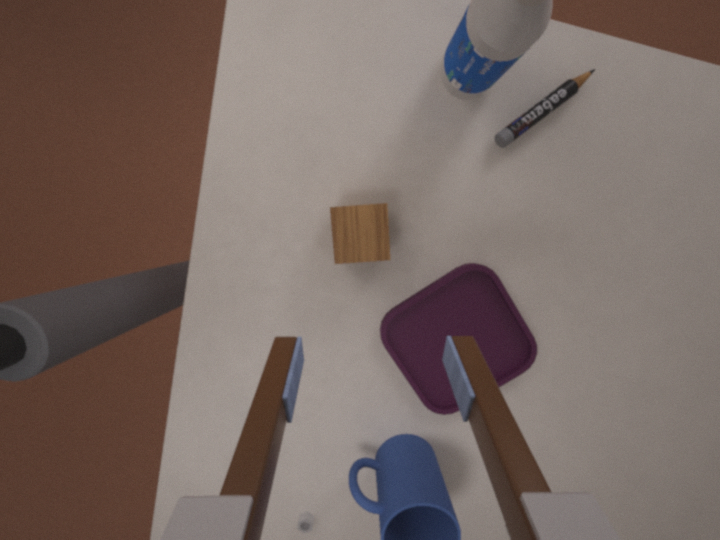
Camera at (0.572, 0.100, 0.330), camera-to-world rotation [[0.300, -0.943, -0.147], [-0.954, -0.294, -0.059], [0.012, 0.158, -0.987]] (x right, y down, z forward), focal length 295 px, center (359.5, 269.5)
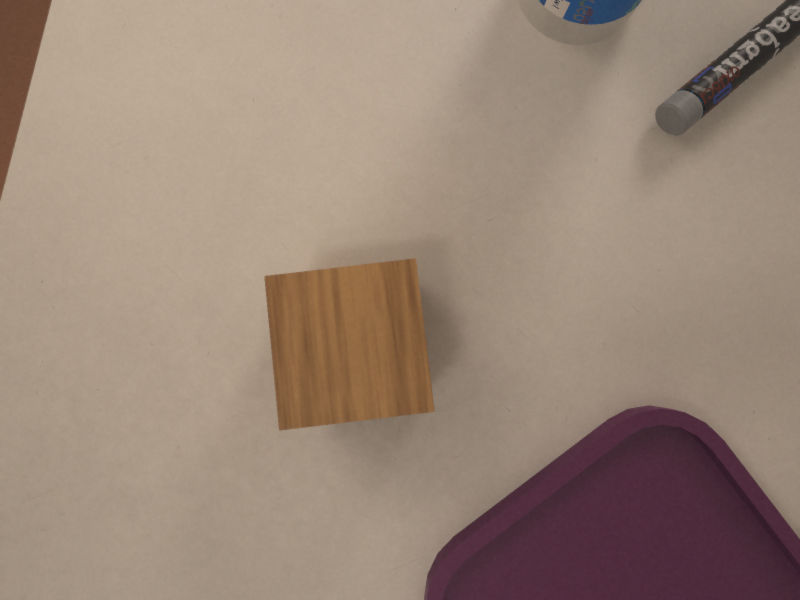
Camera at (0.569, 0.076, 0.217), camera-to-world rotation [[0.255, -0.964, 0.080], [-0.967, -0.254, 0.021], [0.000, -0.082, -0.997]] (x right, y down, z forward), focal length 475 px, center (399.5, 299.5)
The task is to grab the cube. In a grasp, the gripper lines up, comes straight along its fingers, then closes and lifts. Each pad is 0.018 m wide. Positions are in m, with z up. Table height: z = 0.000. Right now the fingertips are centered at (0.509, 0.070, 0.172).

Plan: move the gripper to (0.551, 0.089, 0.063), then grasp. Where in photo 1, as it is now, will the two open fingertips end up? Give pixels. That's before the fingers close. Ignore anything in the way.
(316, 248) and (404, 249)

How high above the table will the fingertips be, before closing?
0.063 m

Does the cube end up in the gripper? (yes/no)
no
